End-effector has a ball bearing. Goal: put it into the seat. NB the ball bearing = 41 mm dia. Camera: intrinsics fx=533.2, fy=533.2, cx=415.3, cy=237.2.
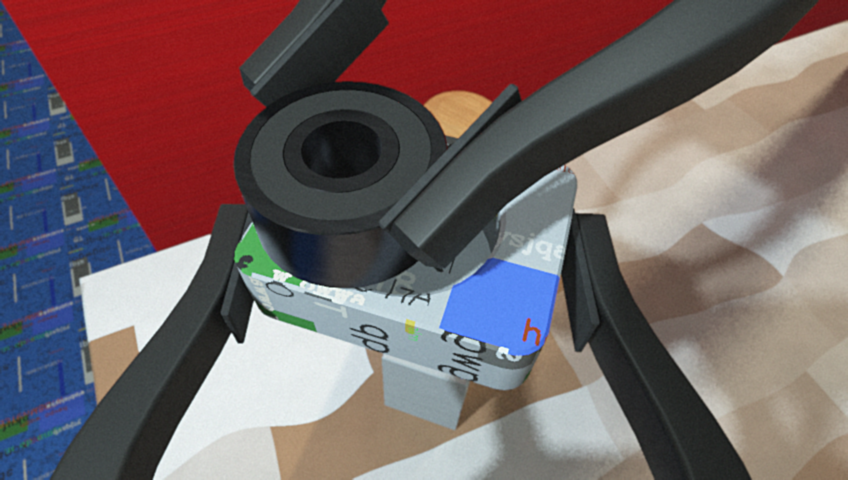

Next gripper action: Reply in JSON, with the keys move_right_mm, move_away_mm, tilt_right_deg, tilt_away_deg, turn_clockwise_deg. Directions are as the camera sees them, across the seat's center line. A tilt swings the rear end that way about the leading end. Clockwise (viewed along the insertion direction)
{"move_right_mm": 12.7, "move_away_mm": -0.3, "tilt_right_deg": 0, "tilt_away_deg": 0, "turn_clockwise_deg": 0}
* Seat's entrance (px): (408, 211)
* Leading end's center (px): (350, 207)
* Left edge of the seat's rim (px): (314, 218)
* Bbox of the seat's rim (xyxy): [314, 145, 500, 292]
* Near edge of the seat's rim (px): (417, 291)
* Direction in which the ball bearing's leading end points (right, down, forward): [-0.01, 0.58, 0.81]
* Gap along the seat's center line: 2.4 mm
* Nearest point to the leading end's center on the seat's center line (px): (408, 204)
